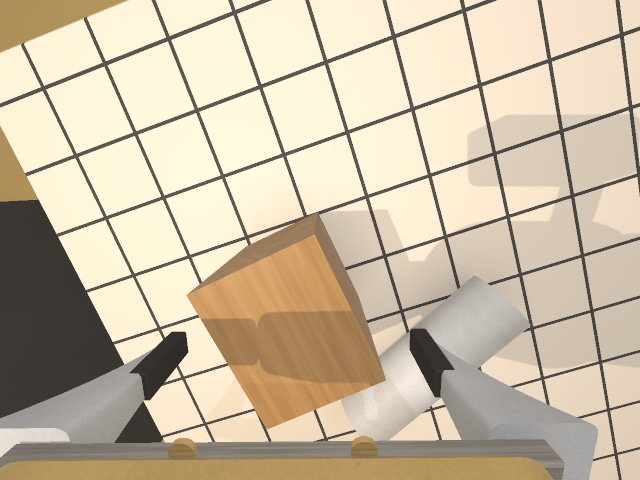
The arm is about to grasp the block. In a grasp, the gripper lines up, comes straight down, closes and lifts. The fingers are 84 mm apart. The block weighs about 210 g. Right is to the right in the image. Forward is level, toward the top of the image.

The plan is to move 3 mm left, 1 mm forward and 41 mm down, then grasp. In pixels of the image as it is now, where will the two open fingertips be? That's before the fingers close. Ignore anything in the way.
(217, 298) and (379, 295)

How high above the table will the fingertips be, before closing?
56 mm

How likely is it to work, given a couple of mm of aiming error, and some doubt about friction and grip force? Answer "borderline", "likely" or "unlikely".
likely
